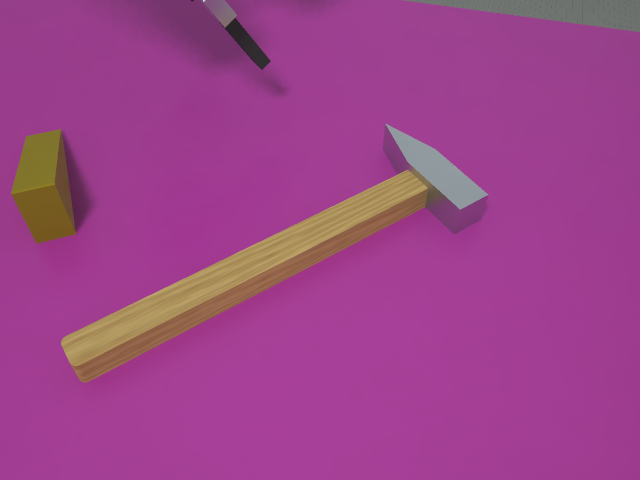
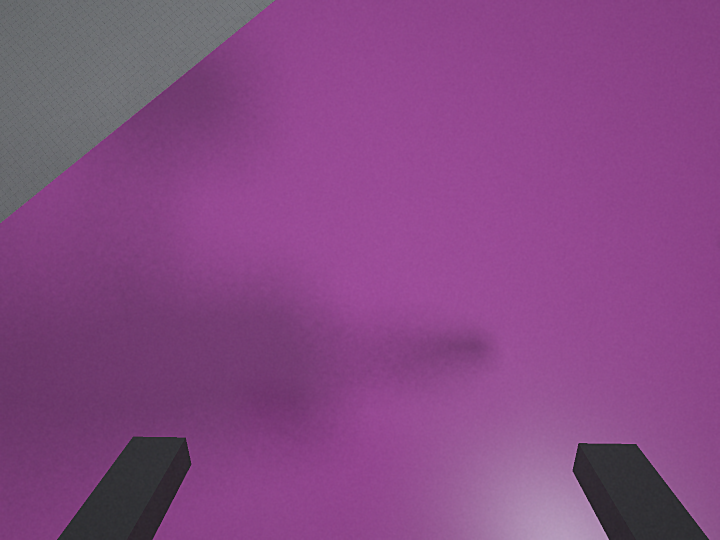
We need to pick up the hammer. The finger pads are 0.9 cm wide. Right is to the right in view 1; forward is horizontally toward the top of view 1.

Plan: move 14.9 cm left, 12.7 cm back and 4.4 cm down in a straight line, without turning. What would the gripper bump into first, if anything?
The wedge
